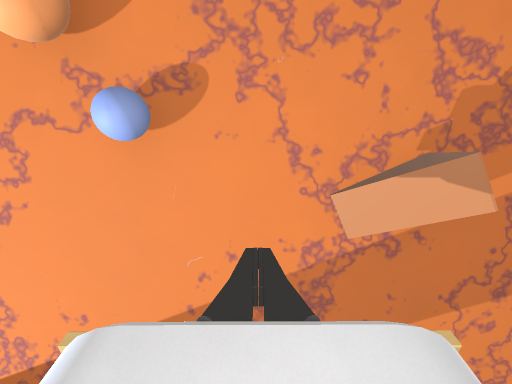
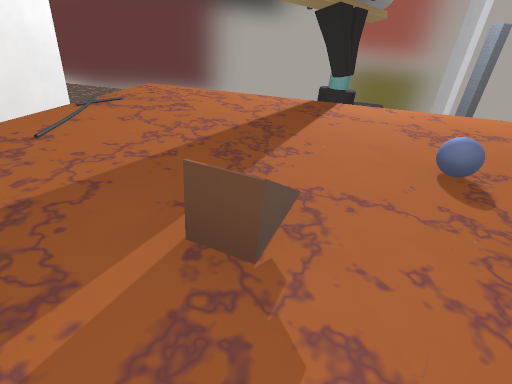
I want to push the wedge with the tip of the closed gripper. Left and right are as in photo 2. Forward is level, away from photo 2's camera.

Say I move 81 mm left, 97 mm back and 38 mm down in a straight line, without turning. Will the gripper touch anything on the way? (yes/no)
no
